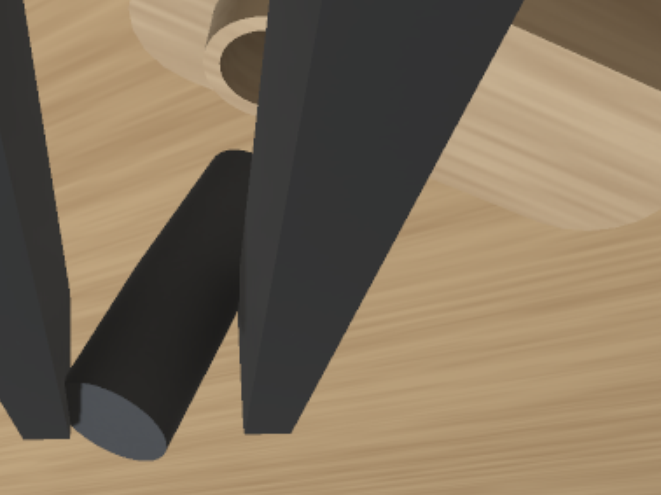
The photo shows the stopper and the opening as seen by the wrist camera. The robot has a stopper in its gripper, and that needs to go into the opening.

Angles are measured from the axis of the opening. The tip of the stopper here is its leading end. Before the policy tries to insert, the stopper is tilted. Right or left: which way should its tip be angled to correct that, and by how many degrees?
Left, 15 degrees

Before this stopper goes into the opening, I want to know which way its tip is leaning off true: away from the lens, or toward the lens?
Away from the lens
